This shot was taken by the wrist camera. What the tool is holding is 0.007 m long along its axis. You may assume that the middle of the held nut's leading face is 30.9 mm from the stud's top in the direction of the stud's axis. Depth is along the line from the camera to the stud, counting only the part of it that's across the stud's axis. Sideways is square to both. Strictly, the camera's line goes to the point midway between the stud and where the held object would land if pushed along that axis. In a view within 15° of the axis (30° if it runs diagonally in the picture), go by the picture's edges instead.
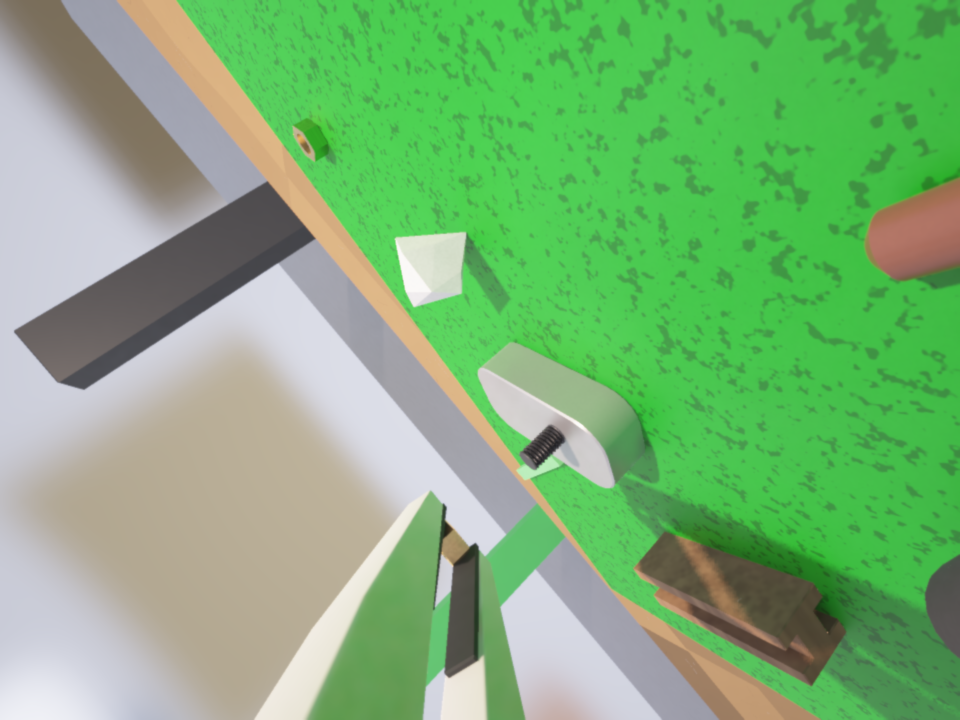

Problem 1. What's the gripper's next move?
It's lined up and straight, so slide it straight on.
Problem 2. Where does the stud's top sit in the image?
(527, 461)
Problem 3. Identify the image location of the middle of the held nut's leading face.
(455, 532)
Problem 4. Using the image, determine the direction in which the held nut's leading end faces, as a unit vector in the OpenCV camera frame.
[0.72, -0.61, 0.32]
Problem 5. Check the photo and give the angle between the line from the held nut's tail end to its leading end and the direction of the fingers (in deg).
63
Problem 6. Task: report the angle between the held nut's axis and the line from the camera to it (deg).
85
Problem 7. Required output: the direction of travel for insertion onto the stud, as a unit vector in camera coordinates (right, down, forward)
[0.72, -0.61, 0.32]
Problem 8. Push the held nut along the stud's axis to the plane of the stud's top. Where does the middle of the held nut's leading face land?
(527, 461)
